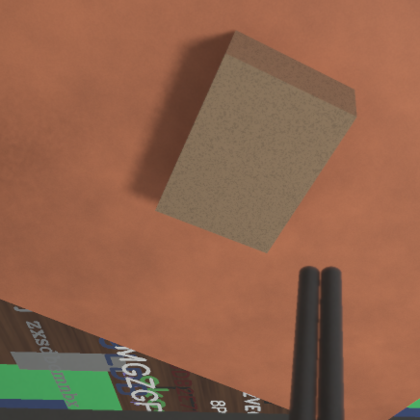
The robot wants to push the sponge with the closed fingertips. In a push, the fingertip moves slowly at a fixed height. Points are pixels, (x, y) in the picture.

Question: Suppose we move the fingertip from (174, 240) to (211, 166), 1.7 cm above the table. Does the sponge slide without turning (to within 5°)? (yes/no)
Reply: no
